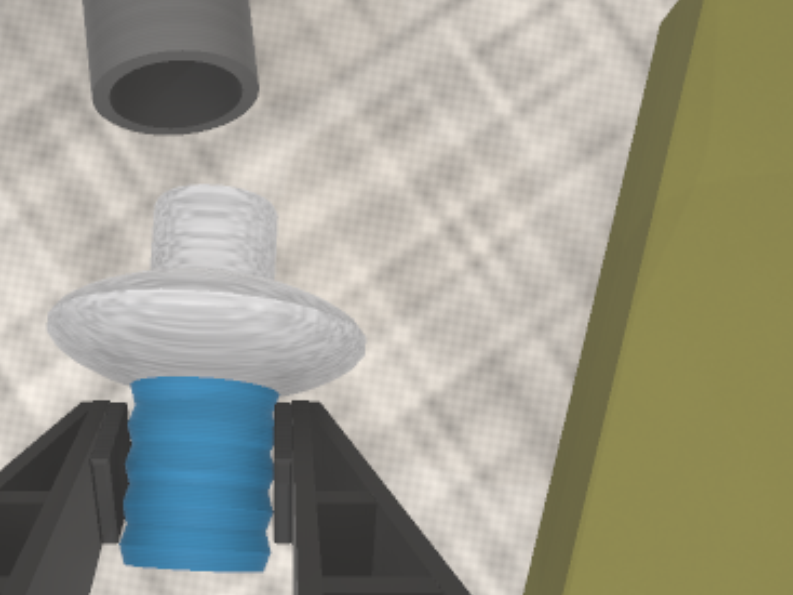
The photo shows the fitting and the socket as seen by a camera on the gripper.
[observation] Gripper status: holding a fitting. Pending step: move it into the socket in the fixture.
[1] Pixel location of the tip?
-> (216,208)
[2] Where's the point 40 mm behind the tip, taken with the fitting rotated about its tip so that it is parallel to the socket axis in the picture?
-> (247,494)
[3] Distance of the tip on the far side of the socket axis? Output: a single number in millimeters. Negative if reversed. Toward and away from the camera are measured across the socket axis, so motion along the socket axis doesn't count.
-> -2.2
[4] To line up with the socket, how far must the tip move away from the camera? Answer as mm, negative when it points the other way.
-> 2.2
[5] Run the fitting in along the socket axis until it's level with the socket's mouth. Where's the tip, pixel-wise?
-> (203,86)
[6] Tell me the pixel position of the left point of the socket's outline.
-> (109,102)
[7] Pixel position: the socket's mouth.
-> (176,96)
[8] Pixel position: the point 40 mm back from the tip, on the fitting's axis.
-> (198,495)
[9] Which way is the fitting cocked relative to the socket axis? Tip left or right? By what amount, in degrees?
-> Right, 9°
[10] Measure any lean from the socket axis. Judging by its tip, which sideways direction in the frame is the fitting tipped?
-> Right
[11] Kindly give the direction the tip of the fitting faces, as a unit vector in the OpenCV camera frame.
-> [0.05, -1.00, 0.08]
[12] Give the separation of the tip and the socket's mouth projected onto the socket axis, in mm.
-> 17.6 mm
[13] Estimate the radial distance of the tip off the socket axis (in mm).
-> 4.5 mm
